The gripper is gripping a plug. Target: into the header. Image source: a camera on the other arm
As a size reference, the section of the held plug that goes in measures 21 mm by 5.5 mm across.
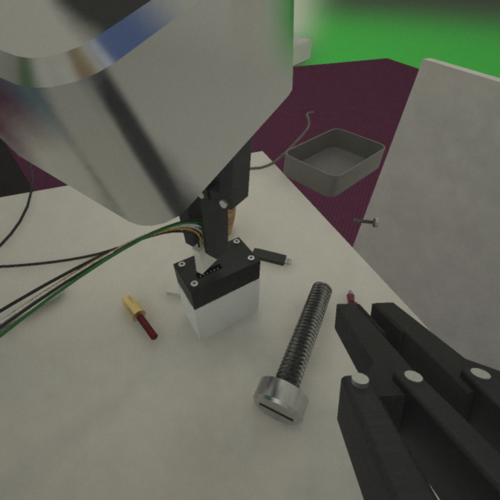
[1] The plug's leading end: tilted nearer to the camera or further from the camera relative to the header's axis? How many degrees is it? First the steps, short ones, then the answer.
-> Leading end at (208, 263)
10 mm back along its center line: (207, 255)
If it were straight, that would be at (207, 254)
The difference has a component of 0.8 px nearer to the camera
At about 0.99 px/mm, that's 0.8 / 0.99 = 0.8 mm
Its back end leans asin(0.8 / 10) = 5° that way, so its leading end points further from the camera
Answer: further, 5°
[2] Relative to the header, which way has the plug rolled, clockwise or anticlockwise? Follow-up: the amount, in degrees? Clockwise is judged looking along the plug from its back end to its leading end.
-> anticlockwise, 23°
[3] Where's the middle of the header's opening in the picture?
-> (209, 271)
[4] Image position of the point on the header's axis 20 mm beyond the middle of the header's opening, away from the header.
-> (206, 253)
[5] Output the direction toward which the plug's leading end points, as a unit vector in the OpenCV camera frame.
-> [-0.06, 0.65, 0.76]
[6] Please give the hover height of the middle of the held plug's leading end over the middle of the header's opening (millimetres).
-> 11.3 mm
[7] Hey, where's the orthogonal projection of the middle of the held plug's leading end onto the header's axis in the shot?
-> (207, 261)
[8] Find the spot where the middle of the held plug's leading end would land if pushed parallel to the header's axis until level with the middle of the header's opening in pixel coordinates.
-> (209, 273)
